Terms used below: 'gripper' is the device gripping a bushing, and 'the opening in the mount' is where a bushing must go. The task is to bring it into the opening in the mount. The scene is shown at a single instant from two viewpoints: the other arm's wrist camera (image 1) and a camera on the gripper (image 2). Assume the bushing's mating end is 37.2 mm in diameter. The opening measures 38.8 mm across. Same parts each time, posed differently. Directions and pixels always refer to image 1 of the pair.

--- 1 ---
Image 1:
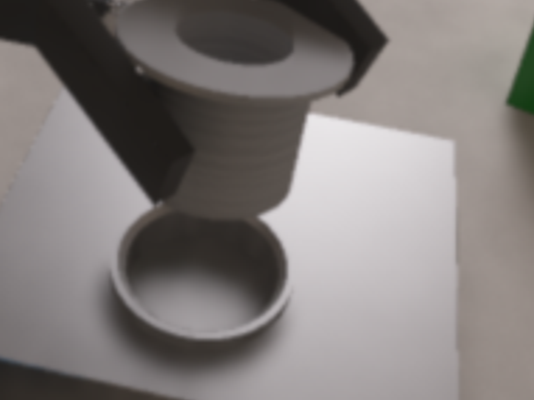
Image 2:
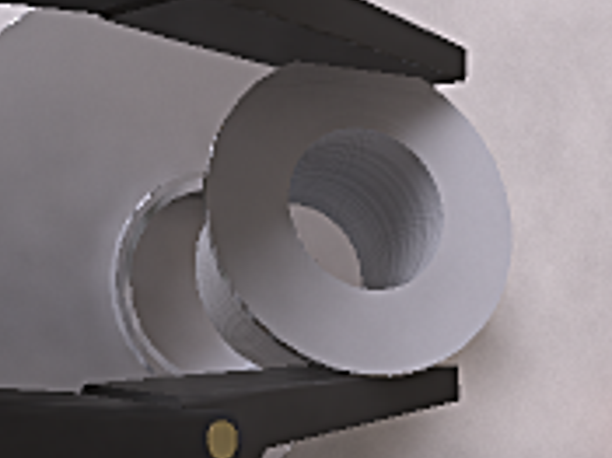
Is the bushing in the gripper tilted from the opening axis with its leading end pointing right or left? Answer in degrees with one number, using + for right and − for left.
-3
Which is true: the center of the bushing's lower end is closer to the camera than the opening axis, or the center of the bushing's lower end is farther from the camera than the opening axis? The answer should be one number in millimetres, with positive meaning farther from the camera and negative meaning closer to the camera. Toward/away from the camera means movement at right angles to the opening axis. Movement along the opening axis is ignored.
-2
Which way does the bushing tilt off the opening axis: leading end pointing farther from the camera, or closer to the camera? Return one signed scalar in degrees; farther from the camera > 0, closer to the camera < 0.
-11
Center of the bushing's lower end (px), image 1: [210, 169]
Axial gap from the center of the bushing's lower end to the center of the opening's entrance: 34 mm

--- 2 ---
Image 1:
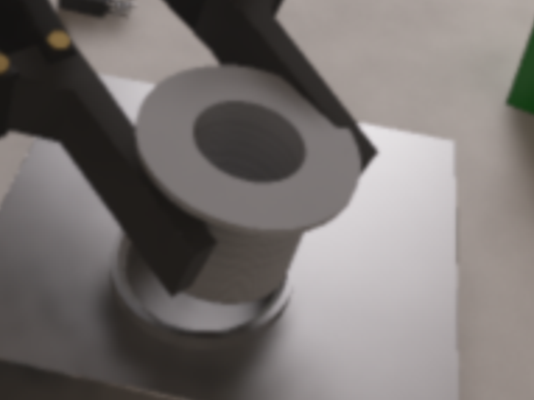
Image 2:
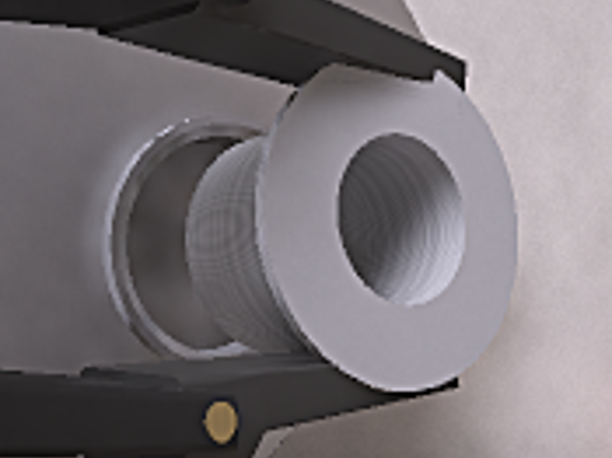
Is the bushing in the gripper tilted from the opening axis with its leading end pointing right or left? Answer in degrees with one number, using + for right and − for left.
-8
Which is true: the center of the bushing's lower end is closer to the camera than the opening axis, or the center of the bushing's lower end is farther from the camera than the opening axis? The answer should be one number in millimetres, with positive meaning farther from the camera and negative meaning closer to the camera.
-3
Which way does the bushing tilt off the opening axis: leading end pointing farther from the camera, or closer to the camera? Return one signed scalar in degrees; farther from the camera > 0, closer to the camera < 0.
0
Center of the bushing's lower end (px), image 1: [216, 239]
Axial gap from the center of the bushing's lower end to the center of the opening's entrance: 12 mm

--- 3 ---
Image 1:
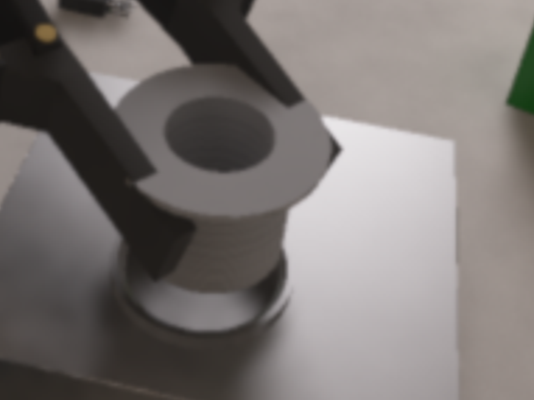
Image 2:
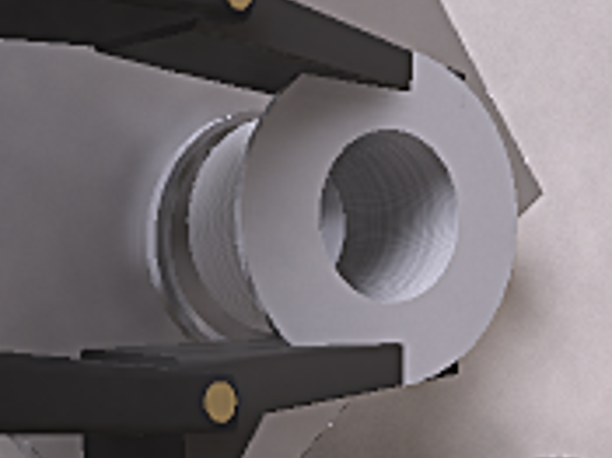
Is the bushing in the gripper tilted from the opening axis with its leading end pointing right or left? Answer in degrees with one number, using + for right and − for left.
0
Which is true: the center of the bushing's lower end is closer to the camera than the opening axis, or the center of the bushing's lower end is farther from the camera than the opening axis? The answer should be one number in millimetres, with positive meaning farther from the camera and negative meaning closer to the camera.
2
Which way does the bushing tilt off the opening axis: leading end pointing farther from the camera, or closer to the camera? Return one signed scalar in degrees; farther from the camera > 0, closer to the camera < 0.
0
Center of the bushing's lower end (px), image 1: [208, 232]
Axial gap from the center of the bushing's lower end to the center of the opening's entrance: 7 mm

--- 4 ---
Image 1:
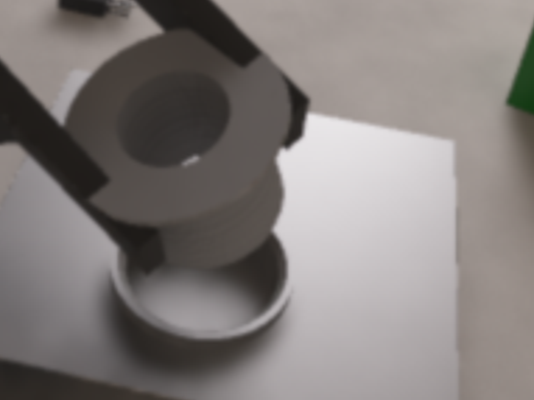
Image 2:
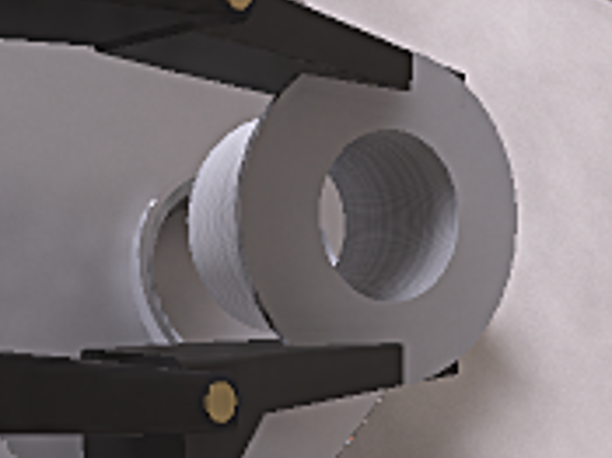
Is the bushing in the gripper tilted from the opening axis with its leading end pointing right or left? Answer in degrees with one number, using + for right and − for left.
16
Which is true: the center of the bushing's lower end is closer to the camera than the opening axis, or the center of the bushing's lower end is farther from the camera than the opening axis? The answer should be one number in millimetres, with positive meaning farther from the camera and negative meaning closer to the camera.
3
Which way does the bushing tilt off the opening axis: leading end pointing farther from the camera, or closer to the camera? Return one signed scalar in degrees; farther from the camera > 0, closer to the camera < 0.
14
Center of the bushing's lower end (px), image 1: [208, 198]
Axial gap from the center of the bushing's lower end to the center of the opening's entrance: 19 mm
